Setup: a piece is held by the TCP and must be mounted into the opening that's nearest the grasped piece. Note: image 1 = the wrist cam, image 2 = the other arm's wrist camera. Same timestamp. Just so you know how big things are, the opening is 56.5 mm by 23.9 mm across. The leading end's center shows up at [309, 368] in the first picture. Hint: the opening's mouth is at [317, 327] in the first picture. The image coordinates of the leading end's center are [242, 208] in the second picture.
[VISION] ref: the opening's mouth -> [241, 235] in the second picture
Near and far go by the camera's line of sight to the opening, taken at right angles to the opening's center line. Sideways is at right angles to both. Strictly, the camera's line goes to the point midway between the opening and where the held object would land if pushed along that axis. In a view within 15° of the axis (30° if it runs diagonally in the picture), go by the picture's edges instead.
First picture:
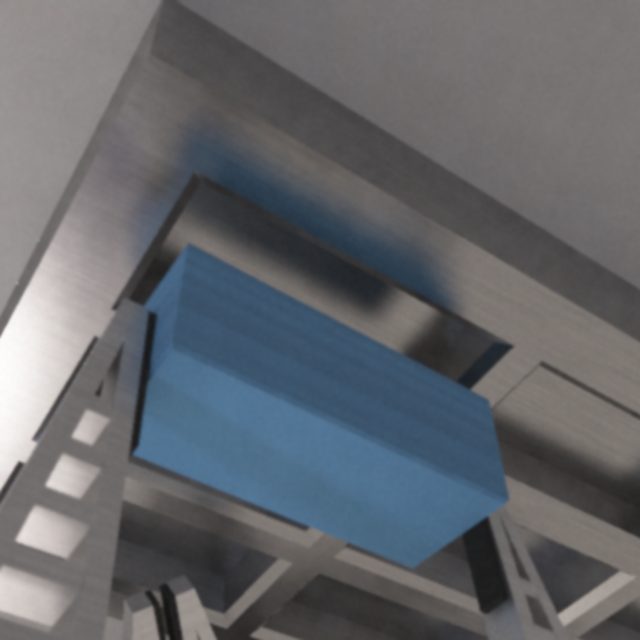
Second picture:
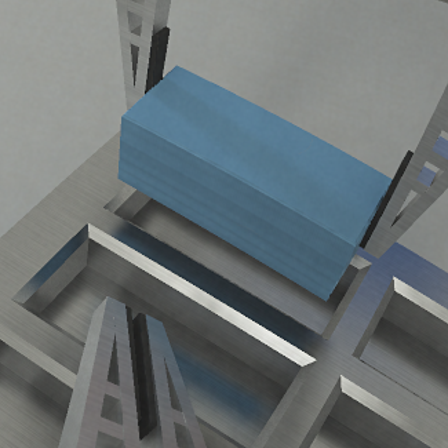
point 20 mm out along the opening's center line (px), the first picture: [325, 411]
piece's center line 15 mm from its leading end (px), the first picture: [309, 441]
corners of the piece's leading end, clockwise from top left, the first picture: [190, 244], [483, 397], [402, 464], [125, 337]
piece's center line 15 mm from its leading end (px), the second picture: [255, 163]
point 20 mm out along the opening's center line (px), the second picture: [261, 175]
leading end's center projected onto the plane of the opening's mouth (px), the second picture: [233, 235]
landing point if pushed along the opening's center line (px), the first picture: [306, 330]

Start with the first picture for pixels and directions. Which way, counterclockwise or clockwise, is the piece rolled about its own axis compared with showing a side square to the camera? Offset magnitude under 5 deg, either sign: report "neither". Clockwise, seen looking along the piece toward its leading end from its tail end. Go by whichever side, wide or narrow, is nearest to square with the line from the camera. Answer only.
clockwise

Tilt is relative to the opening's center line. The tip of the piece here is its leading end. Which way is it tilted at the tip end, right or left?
right

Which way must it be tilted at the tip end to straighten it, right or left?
left

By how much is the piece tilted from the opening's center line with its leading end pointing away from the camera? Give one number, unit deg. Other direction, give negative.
-4
